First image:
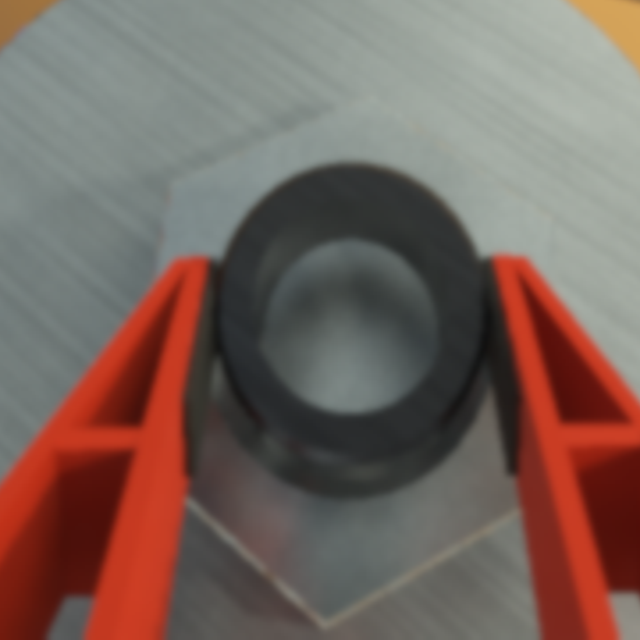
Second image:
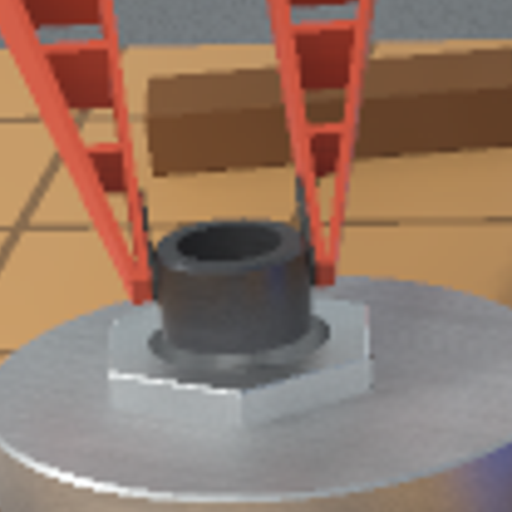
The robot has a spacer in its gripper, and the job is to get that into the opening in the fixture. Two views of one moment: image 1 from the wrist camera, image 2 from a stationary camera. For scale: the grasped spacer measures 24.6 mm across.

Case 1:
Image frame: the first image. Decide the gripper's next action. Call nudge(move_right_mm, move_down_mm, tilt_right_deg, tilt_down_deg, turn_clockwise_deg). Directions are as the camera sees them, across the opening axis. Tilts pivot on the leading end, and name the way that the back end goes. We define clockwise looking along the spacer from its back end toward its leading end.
nudge(-0.1, -1.1, 0, 0, 0)
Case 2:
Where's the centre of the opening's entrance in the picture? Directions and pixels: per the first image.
(350, 323)
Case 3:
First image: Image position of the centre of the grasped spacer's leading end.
(350, 332)
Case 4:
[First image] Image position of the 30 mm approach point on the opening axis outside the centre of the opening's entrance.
(349, 242)
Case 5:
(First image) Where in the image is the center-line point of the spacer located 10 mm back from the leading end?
(351, 310)
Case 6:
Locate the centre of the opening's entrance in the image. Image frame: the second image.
(239, 337)
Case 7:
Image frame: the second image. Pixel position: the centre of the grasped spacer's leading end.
(237, 327)
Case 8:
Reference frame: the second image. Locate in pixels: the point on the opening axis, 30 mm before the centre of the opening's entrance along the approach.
(222, 158)
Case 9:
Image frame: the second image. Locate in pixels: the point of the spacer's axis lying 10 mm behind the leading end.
(232, 268)
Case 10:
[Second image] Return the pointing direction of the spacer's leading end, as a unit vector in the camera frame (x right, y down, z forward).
[0.02, 0.86, 0.50]
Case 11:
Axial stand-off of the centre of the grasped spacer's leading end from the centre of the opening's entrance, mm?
1.3 mm
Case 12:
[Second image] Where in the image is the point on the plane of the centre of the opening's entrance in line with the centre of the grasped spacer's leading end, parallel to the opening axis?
(238, 334)
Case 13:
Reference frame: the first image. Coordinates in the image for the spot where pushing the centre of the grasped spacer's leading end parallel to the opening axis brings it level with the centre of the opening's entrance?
(350, 335)
